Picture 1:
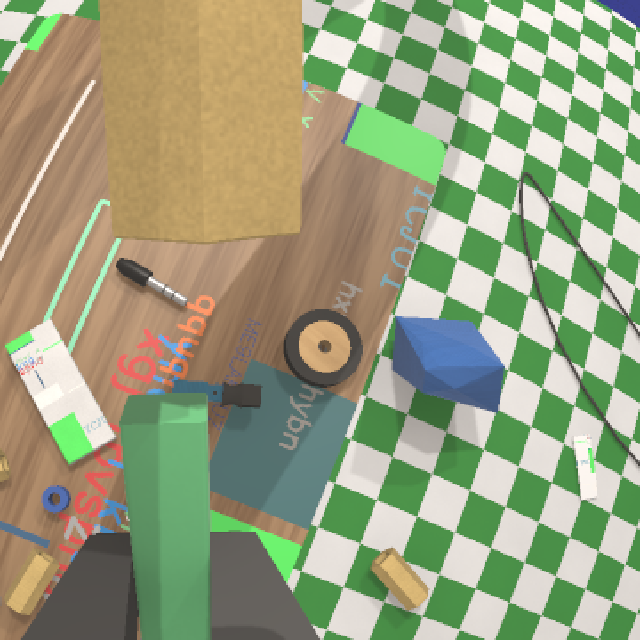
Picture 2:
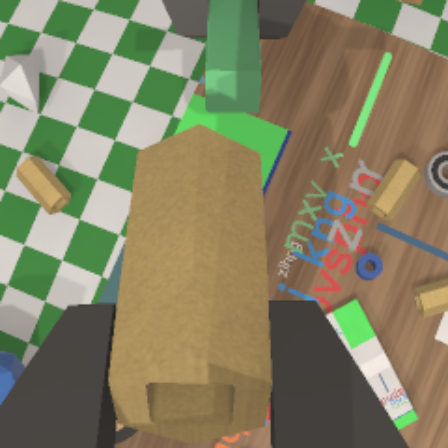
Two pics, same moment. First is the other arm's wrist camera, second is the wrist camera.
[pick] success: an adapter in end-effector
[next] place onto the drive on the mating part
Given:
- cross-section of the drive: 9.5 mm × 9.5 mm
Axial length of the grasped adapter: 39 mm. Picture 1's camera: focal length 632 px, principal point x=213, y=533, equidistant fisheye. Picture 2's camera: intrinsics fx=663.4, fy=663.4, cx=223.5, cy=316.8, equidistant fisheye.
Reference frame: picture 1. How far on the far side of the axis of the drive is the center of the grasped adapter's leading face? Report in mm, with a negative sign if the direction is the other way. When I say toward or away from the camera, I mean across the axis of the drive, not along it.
0
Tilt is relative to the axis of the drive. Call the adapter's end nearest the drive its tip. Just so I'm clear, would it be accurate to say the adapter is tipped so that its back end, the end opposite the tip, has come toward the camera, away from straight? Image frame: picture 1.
Yes
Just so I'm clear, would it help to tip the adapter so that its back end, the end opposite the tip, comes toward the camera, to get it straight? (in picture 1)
No
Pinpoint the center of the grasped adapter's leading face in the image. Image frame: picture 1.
x=207, y=226
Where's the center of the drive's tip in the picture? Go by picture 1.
x=165, y=407
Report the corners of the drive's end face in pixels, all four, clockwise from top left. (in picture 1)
x=128, y=394, x=207, y=392, x=206, y=422, x=118, y=424
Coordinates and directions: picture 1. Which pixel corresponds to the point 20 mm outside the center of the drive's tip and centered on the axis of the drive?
x=156, y=230
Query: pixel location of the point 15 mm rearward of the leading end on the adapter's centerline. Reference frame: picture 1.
x=204, y=85
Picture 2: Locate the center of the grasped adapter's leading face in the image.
x=199, y=177
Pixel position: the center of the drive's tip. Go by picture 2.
x=232, y=92
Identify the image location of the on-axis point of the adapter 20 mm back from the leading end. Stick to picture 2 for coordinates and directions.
x=195, y=277
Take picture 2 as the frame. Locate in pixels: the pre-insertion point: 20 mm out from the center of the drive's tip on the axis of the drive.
x=233, y=174
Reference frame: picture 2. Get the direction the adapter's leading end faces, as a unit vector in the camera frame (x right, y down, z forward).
[0.00, -0.80, 0.60]
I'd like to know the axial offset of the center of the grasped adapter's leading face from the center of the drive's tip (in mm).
20 mm
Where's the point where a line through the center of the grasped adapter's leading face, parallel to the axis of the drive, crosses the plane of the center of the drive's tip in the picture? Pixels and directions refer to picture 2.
x=202, y=93
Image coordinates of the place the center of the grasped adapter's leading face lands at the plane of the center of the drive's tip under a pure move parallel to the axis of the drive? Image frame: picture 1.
x=211, y=405
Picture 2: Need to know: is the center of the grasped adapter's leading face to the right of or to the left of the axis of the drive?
Left
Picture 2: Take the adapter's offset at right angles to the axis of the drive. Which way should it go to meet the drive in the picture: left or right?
Right
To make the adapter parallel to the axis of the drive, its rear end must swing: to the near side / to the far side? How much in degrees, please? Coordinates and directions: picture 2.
Far side, 5 degrees
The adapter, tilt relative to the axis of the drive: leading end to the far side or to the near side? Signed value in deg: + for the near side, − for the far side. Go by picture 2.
-5
